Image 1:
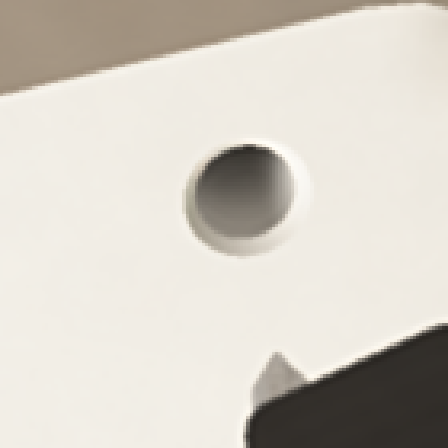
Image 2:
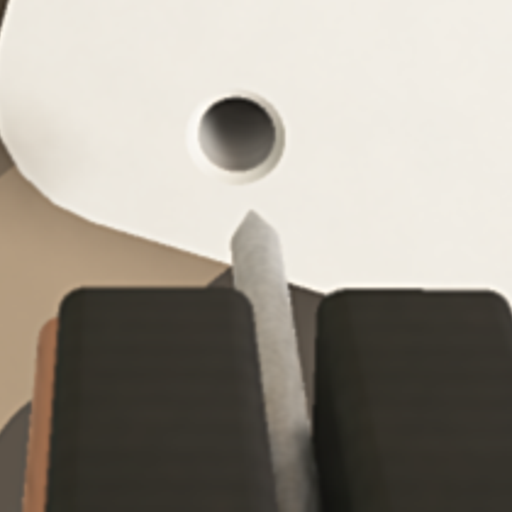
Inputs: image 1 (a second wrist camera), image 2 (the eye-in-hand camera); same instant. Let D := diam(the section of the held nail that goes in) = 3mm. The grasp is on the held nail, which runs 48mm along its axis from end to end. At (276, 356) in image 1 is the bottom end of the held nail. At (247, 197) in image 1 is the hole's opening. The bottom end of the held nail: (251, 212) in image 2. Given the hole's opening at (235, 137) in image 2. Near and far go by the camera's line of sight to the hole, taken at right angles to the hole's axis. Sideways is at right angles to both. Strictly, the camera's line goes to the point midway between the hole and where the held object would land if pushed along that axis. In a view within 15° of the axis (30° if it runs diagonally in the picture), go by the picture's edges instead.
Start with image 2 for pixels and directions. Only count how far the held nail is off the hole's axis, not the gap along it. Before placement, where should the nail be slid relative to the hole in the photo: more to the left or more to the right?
It should be slid more to the left.

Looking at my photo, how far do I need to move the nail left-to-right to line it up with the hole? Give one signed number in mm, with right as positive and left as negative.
-1.9 mm

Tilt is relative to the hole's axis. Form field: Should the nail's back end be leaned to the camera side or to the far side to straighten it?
The back end should be leaned 5° to the camera side.

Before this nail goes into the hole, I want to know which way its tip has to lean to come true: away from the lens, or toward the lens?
Away from the lens

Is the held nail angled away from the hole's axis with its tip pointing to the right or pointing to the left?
Left

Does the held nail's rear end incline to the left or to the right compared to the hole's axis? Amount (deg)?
7 degrees right
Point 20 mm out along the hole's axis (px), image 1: (330, 378)
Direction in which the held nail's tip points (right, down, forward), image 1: [0.00, -0.29, 0.96]
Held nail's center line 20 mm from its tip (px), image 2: (272, 371)
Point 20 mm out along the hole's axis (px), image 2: (216, 231)
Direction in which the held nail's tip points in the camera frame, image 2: [0.00, -0.29, 0.96]
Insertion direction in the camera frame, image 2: [0.11, -0.18, 0.98]
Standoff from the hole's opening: 1.60 cm
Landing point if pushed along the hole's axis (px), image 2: (263, 139)
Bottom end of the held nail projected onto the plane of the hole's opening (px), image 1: (215, 213)
